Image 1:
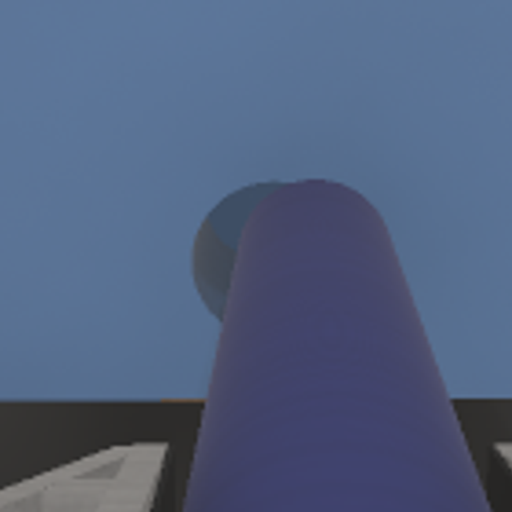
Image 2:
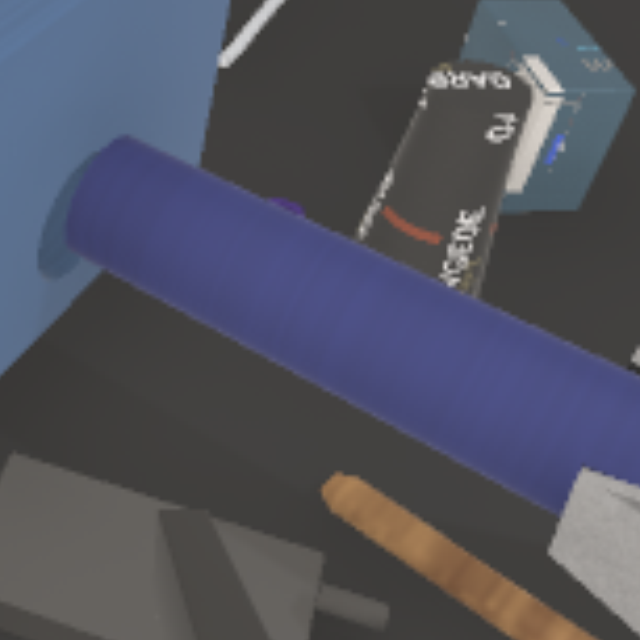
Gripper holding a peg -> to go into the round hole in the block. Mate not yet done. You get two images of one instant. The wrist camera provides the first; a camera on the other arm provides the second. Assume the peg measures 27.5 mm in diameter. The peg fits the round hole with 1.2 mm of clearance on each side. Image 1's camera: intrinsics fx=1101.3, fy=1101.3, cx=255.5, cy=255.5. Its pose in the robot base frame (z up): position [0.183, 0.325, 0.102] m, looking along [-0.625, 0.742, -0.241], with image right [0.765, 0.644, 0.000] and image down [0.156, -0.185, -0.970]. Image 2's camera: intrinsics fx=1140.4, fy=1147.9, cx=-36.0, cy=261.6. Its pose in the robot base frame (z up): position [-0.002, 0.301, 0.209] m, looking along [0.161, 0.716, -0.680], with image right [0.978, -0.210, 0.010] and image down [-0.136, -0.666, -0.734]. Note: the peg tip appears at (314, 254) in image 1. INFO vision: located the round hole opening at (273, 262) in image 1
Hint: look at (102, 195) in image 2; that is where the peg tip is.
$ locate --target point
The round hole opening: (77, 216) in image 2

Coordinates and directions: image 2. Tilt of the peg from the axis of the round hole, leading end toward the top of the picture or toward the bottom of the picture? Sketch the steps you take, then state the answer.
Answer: Leading end at (102, 195)
50 mm back along its center line: (315, 303)
If it were straight, that would be at (321, 296)
The difference has a component of 8.5 px toward the bottom of the picture
At about 5.21 px/mm, that's 8.5 / 5.21 = 1.6 mm
Its tail end leans asin(1.6 / 50) = 2° that way, so its leading end points toward the top of the picture
Answer: Up
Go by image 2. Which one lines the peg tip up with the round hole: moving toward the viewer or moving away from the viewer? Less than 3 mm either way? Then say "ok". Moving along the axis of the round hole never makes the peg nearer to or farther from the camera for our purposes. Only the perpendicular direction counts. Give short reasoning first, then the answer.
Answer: Image 2: leading end at (102, 195), round hole at (77, 216)
Image 1: leading end at (314, 254), round hole at (273, 262)
Let g be the gap along the axis, d the offset away from image 2's camera, and s the offset downward in image 2
s ≈ -6.4 mm
In image 2 it looks 2.8 mm out along the axis: 0.93 g + 0.37 d + 0.01 s = 2.8
In image 1 it looks 7.5 mm across the axis (right is positive): 0.66 d - 0.76 s = 7.5
Solving: g = 1.5 mm, d = 4.0 mm
Answer: Toward
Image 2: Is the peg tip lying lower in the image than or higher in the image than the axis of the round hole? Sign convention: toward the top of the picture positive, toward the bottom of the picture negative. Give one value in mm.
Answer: 6.4
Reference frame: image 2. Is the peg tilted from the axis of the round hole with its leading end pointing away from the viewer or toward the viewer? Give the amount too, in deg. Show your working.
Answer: If it were straight, the peg would be seen about 69° from end-on
It's seen about 67° from end-on
Its tail end leans 69 - 67 = 2° toward the viewer, so its leading end points away from the viewer
Answer: 2° away
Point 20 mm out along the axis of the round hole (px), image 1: (276, 293)
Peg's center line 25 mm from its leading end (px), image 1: (317, 293)
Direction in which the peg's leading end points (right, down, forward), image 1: [0.03, -0.25, 0.97]
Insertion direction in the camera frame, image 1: [-0.01, -0.24, 0.97]
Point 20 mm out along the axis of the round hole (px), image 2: (160, 256)
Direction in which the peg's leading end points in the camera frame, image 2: [-0.77, -0.44, 0.46]
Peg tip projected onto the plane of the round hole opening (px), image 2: (97, 192)
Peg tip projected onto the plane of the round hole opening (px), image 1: (314, 252)
